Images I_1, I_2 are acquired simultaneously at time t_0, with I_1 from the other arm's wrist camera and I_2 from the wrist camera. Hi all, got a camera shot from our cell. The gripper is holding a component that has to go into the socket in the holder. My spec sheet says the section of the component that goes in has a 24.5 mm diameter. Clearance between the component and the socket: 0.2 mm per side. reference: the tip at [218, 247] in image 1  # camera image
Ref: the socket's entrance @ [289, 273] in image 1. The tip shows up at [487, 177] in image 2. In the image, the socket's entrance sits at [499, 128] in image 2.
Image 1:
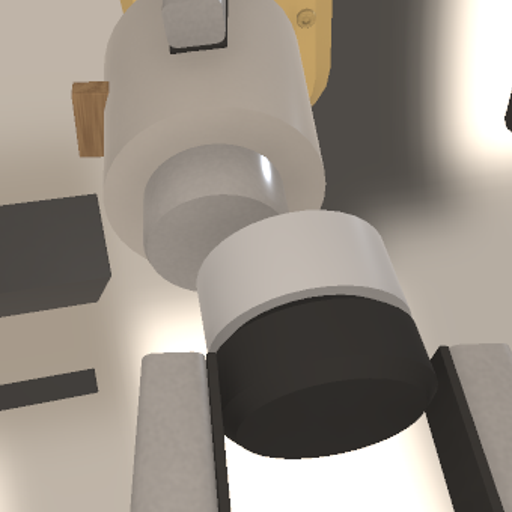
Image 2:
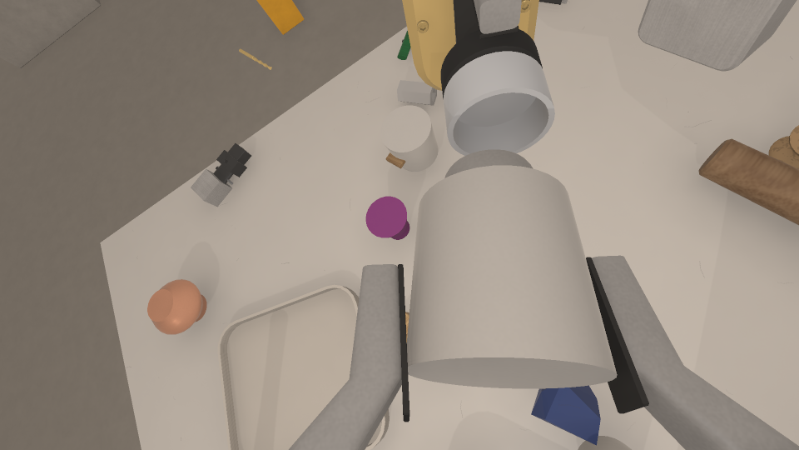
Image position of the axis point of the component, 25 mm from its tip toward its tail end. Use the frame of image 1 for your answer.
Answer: [208, 151]
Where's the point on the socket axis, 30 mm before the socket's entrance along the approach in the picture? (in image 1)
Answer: [252, 138]
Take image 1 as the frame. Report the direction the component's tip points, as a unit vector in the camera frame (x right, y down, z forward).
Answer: [0.00, 0.75, -0.66]
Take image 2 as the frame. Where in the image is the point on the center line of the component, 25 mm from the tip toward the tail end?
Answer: [494, 258]
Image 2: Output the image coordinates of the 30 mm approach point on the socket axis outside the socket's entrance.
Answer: [519, 228]
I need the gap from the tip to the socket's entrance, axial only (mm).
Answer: 9
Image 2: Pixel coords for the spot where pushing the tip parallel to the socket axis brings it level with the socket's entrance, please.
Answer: [483, 150]
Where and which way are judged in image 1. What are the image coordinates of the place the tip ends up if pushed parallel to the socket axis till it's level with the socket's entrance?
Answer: [227, 294]
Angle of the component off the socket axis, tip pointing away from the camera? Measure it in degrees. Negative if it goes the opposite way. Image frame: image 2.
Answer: +6
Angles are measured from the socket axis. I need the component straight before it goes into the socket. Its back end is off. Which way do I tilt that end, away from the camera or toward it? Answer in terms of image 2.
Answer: Away from the camera.
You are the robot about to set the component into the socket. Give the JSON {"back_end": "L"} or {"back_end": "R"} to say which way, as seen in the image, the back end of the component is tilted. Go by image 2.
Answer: {"back_end": "L"}
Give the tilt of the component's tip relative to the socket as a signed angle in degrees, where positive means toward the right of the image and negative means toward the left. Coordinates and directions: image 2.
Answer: +4°
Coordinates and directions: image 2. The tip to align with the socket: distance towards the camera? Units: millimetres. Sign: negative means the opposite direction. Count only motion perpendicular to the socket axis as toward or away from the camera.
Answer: +8
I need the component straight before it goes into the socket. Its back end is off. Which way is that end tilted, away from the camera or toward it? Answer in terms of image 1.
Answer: Away from the camera.
